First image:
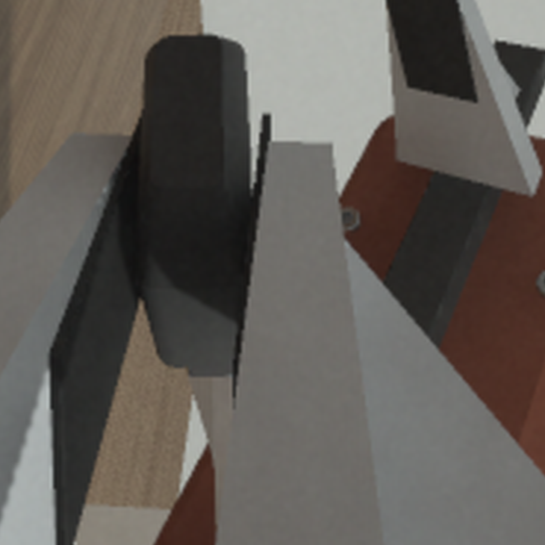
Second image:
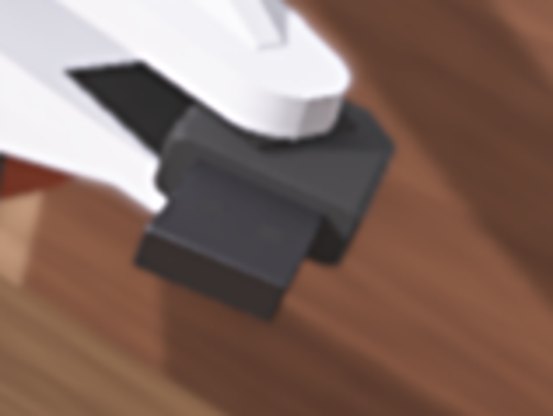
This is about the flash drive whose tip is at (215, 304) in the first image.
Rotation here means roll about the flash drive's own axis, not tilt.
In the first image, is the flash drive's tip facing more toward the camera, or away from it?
away

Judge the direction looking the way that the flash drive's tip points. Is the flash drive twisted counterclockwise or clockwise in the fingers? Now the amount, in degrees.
5.0 deg counterclockwise

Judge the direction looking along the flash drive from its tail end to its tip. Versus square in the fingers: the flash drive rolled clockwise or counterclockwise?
counterclockwise
